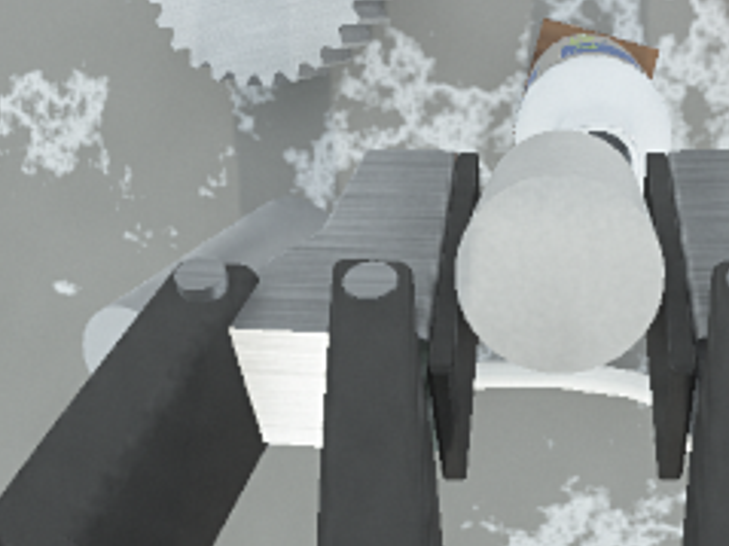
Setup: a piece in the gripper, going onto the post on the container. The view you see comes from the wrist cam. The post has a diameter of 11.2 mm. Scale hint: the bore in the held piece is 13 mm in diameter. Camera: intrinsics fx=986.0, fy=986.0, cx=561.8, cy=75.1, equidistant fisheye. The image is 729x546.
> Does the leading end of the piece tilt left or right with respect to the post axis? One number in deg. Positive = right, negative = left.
0

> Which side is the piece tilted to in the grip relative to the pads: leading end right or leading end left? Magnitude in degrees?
1° right

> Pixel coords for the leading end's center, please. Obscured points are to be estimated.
(563, 207)

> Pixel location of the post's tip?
(597, 165)

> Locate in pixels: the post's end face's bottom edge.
(597, 206)

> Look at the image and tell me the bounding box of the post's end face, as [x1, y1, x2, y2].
[555, 123, 639, 205]

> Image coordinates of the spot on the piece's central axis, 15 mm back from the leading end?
(561, 241)

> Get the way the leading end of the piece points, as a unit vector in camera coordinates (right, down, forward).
[0.01, -0.08, 1.00]

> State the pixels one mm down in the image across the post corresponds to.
7.4

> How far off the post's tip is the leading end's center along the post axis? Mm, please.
Unclear when looking along the axis: about 16 to 30 mm. A side view would settle it.

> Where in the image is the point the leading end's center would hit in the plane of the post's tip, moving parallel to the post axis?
(564, 165)

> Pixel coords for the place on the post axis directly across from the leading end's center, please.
(604, 207)

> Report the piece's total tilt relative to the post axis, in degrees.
1
